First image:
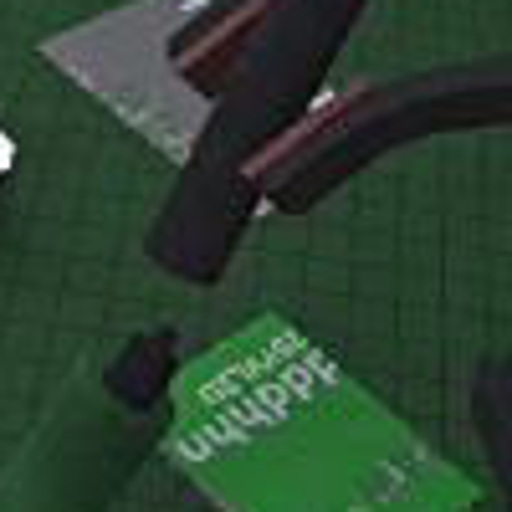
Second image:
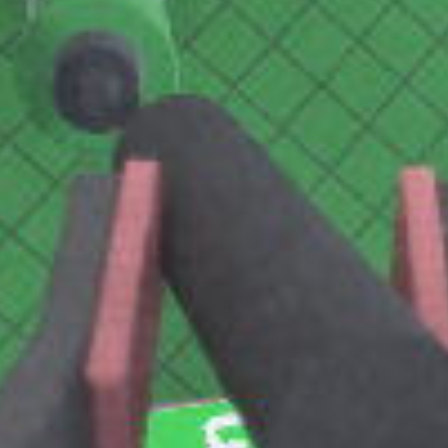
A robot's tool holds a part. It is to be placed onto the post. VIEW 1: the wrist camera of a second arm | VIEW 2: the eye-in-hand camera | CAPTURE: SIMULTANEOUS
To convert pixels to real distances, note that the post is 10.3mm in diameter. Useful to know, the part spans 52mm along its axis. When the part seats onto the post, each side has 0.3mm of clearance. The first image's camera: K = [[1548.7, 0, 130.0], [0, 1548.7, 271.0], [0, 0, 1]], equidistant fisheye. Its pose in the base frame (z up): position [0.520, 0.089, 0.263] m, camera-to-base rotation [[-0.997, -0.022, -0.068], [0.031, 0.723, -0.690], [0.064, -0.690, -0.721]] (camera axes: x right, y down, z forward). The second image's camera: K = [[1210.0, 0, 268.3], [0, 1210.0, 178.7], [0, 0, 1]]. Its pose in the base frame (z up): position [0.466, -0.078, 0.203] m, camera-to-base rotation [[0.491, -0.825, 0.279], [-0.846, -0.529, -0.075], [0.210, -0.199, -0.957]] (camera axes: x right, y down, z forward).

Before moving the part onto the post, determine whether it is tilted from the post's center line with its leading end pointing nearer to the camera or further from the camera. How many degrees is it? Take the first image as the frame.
Nearer, 7°
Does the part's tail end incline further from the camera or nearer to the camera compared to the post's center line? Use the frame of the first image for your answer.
Further
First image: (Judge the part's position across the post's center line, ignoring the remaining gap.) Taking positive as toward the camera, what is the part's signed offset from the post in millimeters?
-7.4 mm
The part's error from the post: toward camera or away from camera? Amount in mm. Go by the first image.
Away from camera, 7.4 mm.
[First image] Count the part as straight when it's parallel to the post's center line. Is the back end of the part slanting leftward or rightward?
It slants leftward.
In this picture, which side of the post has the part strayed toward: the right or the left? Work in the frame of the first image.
It has strayed toward the left.
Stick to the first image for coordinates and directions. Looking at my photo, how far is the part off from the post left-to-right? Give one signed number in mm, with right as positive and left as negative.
-4.8 mm
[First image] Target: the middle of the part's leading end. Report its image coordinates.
[180, 263]
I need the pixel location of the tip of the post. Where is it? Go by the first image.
[170, 331]
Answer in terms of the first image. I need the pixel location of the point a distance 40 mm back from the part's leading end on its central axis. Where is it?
[296, 39]
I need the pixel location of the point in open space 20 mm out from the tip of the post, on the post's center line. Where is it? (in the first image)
[238, 235]
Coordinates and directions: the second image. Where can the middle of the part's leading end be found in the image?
[178, 158]
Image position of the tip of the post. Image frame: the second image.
[96, 102]
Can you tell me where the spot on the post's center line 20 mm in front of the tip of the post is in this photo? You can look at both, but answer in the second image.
[94, 158]
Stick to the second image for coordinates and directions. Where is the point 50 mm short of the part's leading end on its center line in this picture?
[366, 422]
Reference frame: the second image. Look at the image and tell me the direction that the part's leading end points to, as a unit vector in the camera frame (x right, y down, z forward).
[-0.29, -0.33, 0.90]
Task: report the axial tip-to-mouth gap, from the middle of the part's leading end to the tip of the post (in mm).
6.8 mm
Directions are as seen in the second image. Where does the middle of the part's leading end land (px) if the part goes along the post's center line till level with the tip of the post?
[175, 139]
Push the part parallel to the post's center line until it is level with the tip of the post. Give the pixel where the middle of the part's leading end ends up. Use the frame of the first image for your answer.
[158, 295]
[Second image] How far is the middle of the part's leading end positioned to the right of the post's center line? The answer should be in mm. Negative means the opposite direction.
7.8
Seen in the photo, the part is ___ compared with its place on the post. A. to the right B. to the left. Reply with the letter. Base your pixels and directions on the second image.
A
